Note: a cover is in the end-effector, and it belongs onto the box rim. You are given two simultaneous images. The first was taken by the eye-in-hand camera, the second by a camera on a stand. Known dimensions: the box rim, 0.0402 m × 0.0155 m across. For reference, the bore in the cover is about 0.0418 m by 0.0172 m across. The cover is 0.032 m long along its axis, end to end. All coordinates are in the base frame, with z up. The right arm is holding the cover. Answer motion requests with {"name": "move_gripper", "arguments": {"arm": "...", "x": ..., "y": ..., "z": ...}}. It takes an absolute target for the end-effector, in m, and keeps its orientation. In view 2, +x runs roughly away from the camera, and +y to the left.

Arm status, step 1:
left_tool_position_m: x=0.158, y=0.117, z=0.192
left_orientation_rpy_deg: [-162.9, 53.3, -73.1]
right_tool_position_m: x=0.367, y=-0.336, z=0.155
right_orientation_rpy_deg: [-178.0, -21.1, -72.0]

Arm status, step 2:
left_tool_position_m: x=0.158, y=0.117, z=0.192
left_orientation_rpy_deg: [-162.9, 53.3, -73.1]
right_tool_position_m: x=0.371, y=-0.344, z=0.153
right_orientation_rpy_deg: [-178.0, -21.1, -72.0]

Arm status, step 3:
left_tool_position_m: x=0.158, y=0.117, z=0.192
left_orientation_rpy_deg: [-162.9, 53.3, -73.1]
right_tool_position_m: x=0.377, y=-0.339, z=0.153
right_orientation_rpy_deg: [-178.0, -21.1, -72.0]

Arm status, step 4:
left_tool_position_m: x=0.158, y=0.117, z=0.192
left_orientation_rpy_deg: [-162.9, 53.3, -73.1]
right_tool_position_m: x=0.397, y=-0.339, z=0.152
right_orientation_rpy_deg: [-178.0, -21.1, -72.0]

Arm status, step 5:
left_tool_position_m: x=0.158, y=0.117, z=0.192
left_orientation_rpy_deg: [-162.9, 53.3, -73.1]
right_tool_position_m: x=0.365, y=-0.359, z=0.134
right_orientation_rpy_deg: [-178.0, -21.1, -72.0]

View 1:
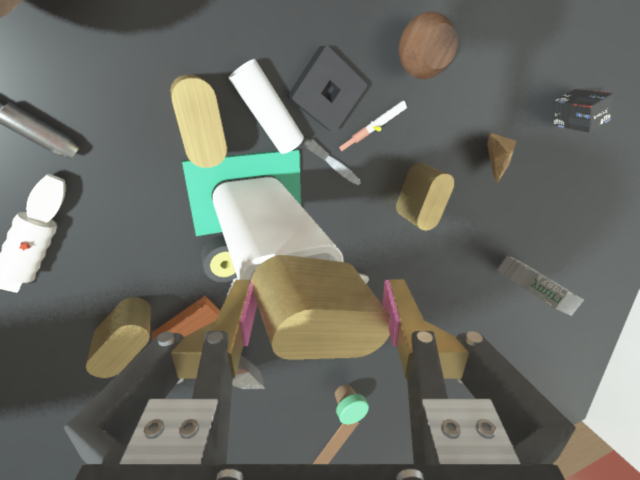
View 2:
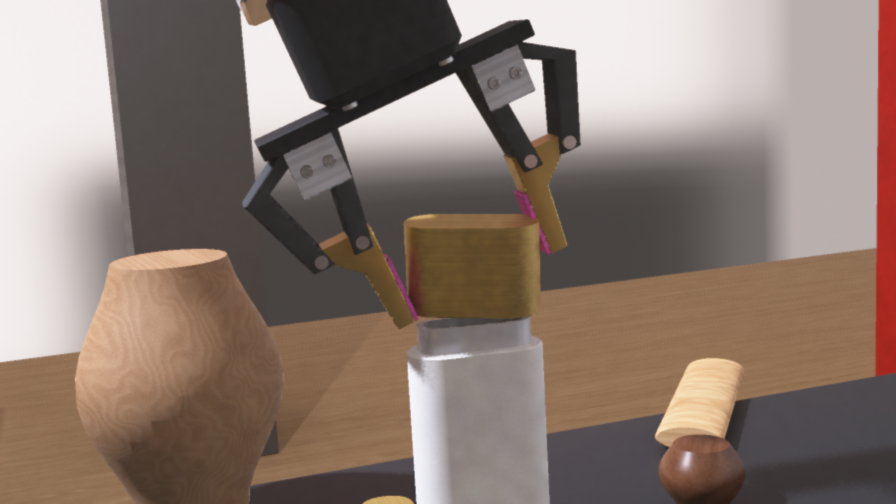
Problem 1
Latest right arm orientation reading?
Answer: [-178.0, -21.1, -72.0]

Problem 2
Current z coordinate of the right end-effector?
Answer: 0.134
